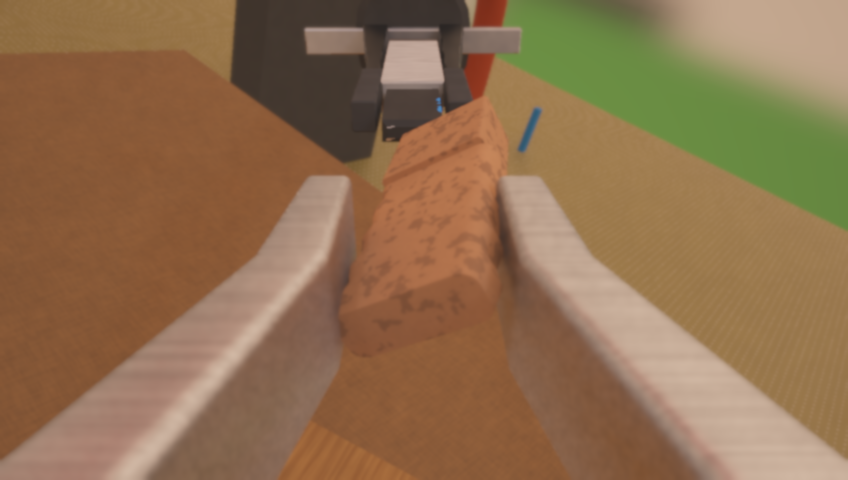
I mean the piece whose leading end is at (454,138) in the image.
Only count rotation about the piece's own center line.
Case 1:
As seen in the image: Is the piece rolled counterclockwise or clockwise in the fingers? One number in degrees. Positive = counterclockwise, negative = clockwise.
29
